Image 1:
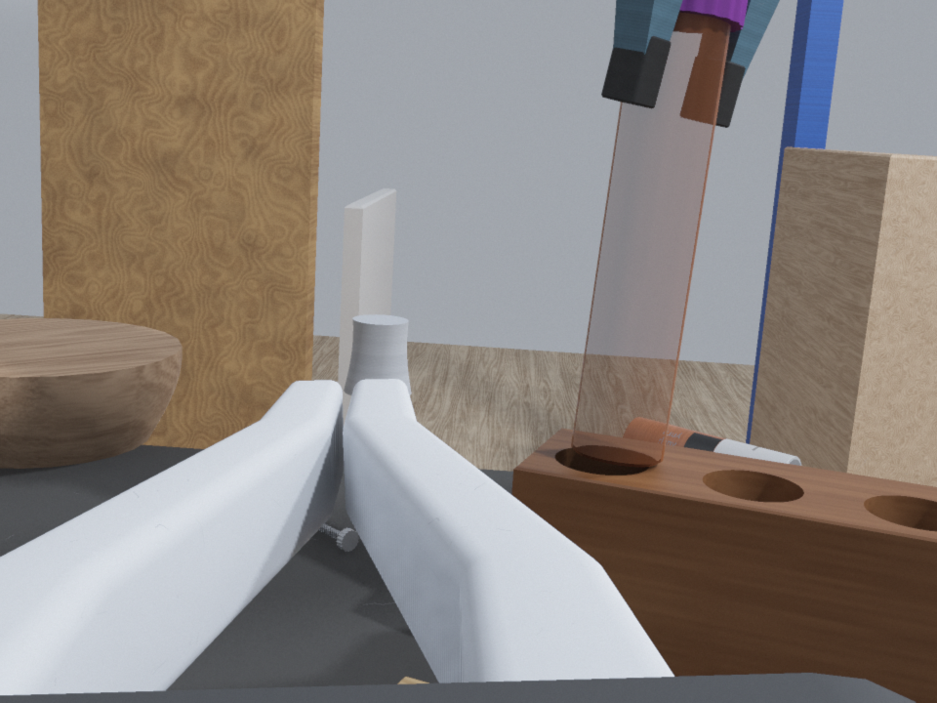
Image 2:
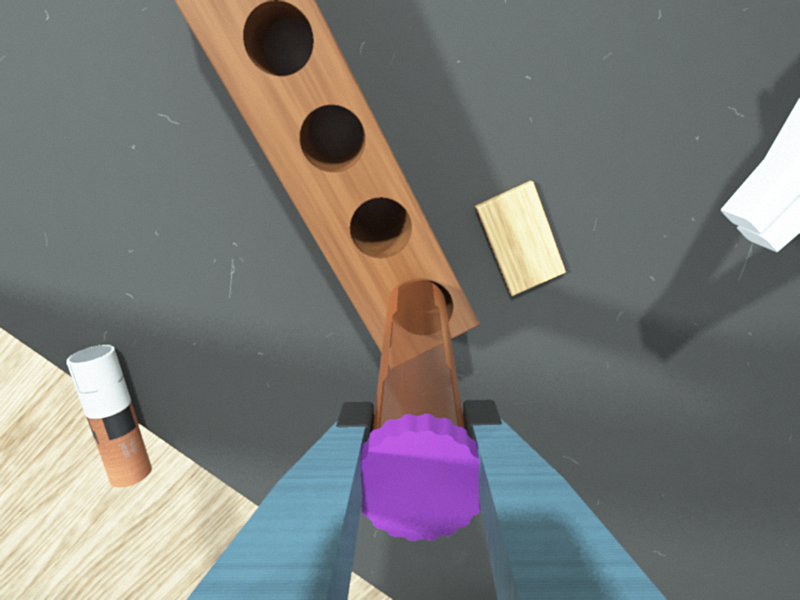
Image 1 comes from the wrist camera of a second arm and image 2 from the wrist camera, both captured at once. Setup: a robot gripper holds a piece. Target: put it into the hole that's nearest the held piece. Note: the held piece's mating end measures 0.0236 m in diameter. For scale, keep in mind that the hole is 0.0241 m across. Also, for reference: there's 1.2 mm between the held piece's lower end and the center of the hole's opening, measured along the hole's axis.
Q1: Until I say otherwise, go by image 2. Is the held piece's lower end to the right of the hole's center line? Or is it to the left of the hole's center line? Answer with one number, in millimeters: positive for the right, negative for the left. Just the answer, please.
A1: -2.7
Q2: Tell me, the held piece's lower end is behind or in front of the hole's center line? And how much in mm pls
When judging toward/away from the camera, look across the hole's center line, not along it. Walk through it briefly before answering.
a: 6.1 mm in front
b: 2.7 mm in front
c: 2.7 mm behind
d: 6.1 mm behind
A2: Image 2: tip at [416, 305], hole at [424, 308]
Image 1: tip at [616, 455], hole at [602, 460]
Let g be the gap along the axis, d the offset away from image 2's camera, and s the offset to the right in image 2
s ≈ -2.7 mm
In image 2 it looks -2.1 mm out along the axis: 0.37 g + 0.93 d + 0.01 s = -2.1
In image 1 it looks 1.6 mm out along the axis: 0.96 g + 0.11 d - 0.27 s = 1.6
Solving: g = 1.2 mm, d = -2.7 mm
So: b
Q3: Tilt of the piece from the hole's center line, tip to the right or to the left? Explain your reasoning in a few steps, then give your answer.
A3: Tip at [416, 305]
50 mm back along its center line: [417, 359]
If it were straight, that would be at [432, 358]
The difference has a component of 14.5 px to the left
At about 3.08 px/mm, that's 14.5 / 3.08 = 4.7 mm
Its back end leans asin(4.7 / 50) = 5° that way, so its tip points to the right
So: Right
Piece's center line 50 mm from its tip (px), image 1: [645, 261]
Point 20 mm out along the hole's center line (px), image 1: [608, 384]
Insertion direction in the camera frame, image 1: [-0.06, 0.98, 0.20]
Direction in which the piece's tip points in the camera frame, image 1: [-0.13, 0.98, 0.13]
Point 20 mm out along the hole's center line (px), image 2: [430, 326]
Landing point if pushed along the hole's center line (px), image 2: [415, 304]
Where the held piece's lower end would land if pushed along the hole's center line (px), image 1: [615, 460]
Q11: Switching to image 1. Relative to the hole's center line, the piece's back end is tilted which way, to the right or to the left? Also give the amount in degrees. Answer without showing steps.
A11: Right, 3°
